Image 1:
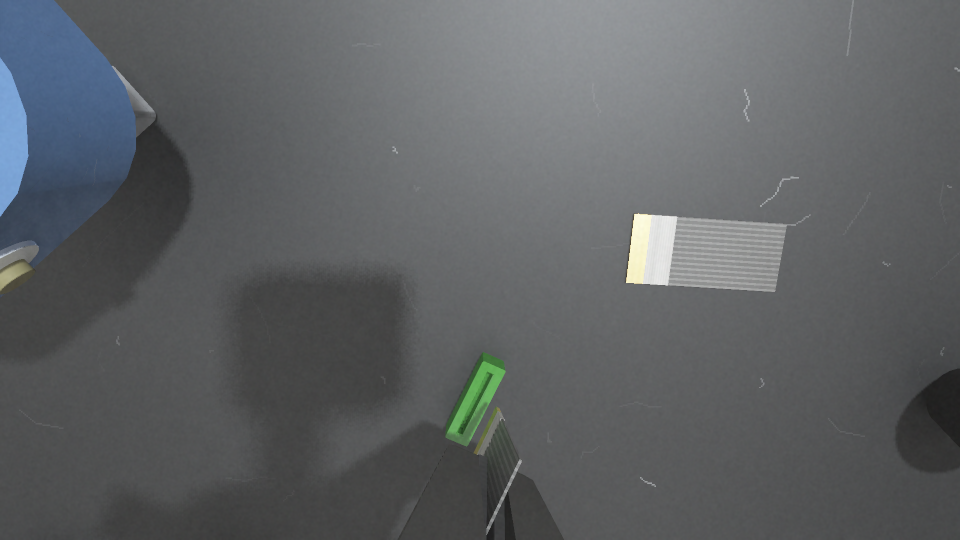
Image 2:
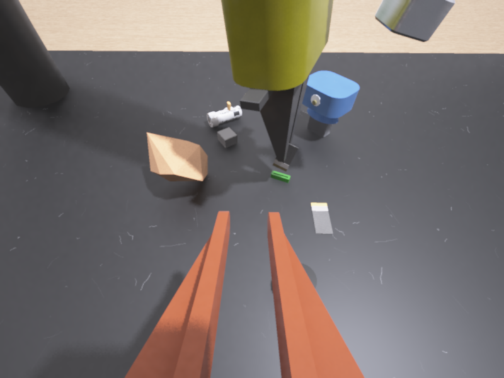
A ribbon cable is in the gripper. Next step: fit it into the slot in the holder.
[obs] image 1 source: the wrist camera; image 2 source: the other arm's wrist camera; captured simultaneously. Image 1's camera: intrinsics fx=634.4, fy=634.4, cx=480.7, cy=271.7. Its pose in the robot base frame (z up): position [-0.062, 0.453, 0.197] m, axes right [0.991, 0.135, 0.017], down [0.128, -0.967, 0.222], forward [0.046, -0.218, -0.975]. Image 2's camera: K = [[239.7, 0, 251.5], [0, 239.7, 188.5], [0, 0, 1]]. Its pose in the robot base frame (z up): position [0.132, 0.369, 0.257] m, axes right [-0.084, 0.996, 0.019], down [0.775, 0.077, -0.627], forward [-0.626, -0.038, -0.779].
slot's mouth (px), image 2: (280, 174)
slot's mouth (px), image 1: (475, 404)
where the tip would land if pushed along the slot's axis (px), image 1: (480, 416)
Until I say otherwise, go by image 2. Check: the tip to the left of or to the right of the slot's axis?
left
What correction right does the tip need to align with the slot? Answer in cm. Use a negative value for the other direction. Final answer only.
0.26
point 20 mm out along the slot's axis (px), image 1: (475, 445)
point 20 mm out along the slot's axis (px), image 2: (282, 162)
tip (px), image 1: (481, 441)
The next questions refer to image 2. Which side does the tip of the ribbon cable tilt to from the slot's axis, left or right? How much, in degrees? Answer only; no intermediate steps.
12° left
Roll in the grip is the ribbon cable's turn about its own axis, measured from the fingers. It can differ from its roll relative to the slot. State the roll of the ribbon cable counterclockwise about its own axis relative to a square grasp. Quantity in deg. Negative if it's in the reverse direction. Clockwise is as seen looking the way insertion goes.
0
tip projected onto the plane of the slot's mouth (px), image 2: (278, 175)
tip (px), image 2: (279, 168)
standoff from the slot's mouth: 1.23 cm
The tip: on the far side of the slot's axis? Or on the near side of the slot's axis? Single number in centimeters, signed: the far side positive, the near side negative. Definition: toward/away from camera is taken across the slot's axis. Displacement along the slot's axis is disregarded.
-0.20
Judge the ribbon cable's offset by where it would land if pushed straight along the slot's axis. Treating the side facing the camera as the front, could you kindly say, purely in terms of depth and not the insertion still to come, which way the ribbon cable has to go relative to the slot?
Toward the back
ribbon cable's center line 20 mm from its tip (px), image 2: (285, 155)
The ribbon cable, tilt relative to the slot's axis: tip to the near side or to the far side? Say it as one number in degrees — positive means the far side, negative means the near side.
1
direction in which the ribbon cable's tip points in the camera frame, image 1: [-0.08, -0.03, 1.00]
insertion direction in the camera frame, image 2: [-0.02, 0.63, 0.78]
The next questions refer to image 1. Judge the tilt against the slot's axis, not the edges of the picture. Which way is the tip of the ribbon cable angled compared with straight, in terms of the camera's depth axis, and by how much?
Away from the camera, 11°
